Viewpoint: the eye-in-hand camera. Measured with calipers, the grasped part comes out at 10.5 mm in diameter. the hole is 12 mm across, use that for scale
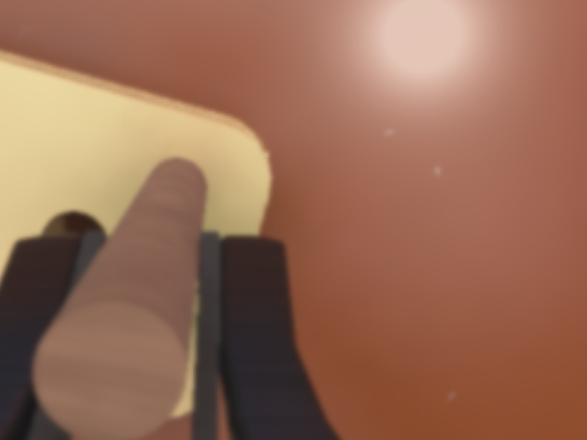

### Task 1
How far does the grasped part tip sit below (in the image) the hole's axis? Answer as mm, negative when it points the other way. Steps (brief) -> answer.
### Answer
Tip at (177, 187), hole at (74, 243)
Gap along the axis ≈ 3.7 mm
Pushed straight in, it lands at (178, 183)
Its miss has a component of 57.2 px up in the image
Scale that way ≈ 5.45 px/mm
Offset = 57.2 / 5.45 = 10.5 mm
So: -10.5

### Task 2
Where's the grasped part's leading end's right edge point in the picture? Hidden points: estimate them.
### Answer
(207, 186)

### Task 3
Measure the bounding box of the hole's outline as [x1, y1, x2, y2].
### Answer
[40, 210, 108, 275]

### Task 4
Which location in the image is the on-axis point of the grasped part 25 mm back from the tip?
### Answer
(167, 216)

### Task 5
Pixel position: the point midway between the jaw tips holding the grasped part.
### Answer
(154, 247)

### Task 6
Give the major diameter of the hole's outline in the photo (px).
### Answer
69

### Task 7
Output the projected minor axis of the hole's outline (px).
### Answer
64

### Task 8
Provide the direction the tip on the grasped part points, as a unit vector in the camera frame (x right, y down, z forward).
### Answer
[-0.12, -0.18, 0.98]
